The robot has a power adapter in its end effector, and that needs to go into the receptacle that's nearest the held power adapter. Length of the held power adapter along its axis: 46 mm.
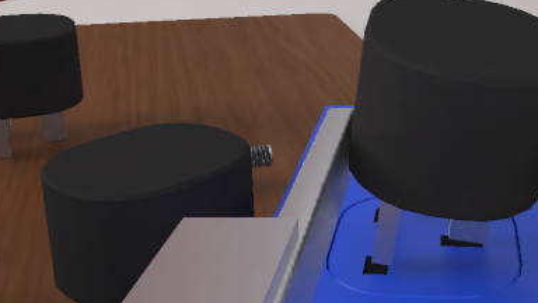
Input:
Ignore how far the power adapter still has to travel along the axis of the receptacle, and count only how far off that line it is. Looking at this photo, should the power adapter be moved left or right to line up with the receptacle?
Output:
It should be moved left.

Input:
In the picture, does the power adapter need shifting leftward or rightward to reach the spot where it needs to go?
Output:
It needs shifting leftward.

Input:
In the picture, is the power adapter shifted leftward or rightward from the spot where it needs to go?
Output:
It's shifted rightward.

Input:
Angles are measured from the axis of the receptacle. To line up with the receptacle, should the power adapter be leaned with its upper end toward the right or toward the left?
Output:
Its upper end should be leaned toward the left.

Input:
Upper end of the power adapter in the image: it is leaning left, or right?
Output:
right

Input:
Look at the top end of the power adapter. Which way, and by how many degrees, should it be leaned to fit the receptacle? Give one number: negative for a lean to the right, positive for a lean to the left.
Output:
+7.7°

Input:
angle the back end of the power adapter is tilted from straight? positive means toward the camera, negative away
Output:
+6.0°

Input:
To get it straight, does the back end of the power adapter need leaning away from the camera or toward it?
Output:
Away from the camera

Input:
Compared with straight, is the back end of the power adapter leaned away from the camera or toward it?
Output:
Toward the camera
